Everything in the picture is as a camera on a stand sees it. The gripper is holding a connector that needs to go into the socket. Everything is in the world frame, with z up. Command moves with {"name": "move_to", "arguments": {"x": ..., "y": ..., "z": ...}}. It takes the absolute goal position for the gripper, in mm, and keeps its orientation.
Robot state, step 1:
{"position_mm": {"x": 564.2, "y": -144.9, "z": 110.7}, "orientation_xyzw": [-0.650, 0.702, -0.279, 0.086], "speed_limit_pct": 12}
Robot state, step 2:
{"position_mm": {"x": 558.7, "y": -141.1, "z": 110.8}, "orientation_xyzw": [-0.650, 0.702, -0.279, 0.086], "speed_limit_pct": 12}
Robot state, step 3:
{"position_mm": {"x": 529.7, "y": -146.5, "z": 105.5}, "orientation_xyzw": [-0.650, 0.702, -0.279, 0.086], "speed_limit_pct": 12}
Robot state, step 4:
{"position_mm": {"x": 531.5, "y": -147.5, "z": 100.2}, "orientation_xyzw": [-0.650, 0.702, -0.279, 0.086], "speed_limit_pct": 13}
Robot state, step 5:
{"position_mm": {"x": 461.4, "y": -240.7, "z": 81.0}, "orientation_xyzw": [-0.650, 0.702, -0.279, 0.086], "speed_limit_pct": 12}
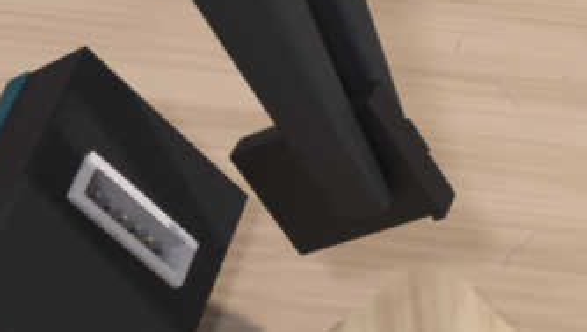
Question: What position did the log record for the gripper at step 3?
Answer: {"x": 529.7, "y": -146.5, "z": 105.5}
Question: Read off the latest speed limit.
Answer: 12%
